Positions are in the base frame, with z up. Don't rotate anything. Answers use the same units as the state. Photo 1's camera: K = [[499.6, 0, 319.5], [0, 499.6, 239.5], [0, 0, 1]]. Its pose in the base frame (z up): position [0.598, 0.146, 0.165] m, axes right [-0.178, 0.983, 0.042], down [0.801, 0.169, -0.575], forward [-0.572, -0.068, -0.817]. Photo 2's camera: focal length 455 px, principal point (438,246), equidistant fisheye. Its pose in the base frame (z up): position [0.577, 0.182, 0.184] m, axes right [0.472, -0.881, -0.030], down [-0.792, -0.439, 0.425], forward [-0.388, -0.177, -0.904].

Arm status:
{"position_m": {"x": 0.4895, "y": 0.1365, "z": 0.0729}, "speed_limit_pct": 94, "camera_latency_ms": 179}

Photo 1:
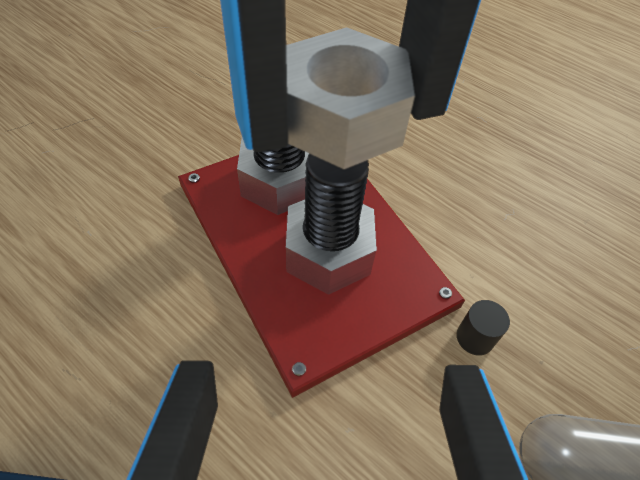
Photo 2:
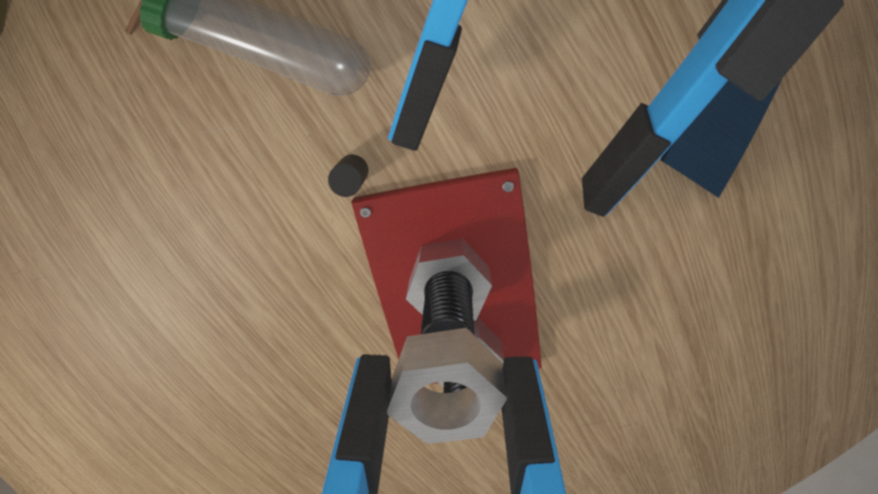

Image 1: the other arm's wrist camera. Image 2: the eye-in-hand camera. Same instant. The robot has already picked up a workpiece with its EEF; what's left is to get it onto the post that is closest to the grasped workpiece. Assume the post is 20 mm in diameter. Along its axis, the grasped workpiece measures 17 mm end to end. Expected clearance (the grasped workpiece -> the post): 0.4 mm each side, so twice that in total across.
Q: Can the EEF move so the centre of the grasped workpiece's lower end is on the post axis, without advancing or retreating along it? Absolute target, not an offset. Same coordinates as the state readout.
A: {"x": 0.4892, "y": 0.1362, "z": 0.0729}
